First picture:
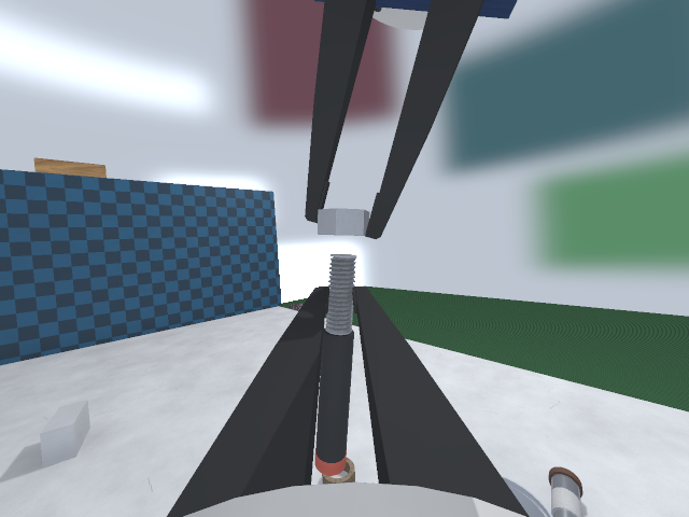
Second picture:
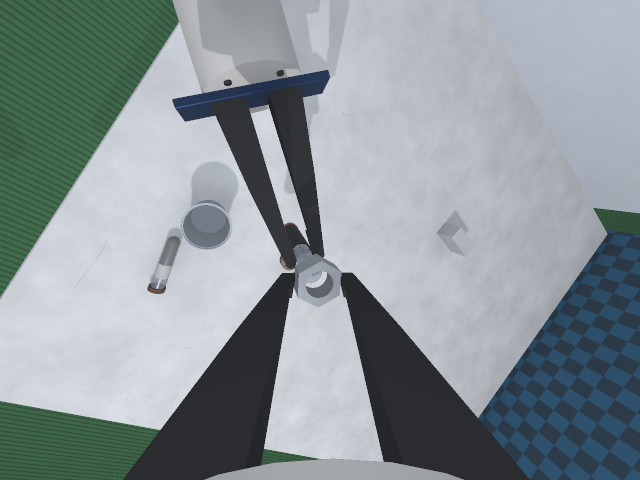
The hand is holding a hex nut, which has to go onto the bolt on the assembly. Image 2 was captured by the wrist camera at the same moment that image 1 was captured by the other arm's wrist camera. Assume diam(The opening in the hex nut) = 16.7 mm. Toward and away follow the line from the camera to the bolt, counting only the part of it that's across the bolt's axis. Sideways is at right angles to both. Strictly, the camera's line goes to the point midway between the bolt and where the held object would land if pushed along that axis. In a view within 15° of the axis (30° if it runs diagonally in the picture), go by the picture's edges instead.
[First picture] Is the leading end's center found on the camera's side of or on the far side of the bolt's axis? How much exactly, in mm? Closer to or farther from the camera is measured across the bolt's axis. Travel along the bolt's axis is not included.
2.8 mm to the camera's side

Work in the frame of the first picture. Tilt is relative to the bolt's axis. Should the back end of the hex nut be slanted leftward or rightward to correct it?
It should be slanted rightward.

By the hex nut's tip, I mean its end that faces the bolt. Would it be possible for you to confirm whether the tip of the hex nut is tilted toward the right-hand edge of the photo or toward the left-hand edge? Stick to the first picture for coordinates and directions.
It is tilted toward the right-hand edge.
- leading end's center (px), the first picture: (343, 235)
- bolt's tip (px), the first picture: (343, 254)
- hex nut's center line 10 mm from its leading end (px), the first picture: (344, 217)
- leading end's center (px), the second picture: (314, 275)
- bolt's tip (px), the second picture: (311, 273)
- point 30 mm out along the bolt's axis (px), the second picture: (321, 293)
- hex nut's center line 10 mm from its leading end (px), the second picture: (318, 282)
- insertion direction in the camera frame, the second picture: [-0.20, -0.24, 0.95]
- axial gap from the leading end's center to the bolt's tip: 11.1 mm
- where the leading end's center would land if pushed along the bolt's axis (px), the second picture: (311, 269)
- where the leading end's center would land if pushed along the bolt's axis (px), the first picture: (342, 255)

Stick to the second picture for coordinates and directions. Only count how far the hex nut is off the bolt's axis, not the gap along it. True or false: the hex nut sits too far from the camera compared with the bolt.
False

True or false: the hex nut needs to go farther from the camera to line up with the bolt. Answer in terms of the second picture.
True
